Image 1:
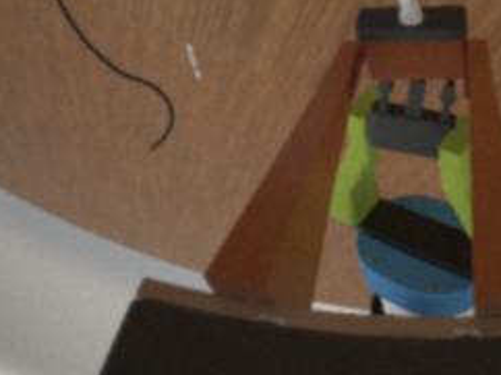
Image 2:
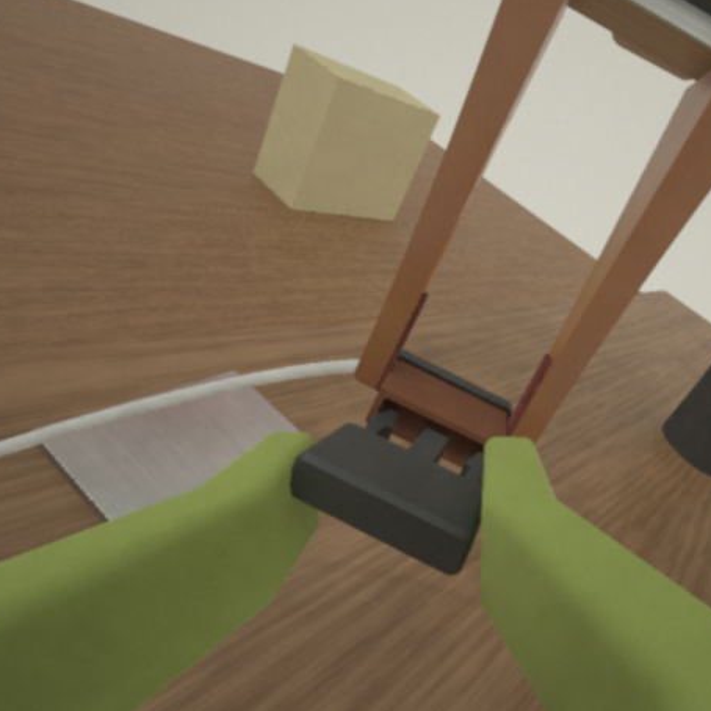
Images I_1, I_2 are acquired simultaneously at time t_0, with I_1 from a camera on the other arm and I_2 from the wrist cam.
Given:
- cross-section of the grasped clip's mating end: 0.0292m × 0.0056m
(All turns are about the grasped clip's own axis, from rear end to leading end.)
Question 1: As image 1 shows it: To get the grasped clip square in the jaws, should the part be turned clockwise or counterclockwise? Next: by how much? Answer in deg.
clockwise, 22.4°

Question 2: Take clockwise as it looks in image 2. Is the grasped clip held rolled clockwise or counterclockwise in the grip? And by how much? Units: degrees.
clockwise, 22.4°

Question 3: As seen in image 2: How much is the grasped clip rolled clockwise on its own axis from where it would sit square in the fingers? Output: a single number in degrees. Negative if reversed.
22.4

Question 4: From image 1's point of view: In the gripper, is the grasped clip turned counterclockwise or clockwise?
counterclockwise
